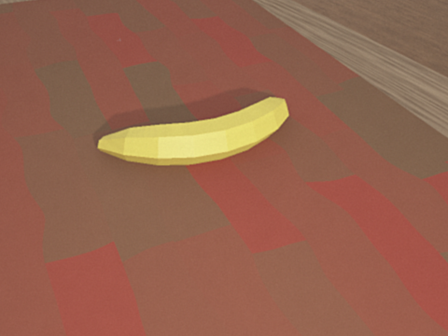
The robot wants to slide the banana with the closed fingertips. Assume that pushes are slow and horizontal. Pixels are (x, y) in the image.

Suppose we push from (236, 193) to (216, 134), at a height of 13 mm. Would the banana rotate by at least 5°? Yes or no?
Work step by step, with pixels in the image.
In the image, it goes mostly up.
The center of mass is at (213, 133).
The push's line passes through the center of mass.
Pushing up, through the center of mass, slides it with almost no turn.
Answer: No
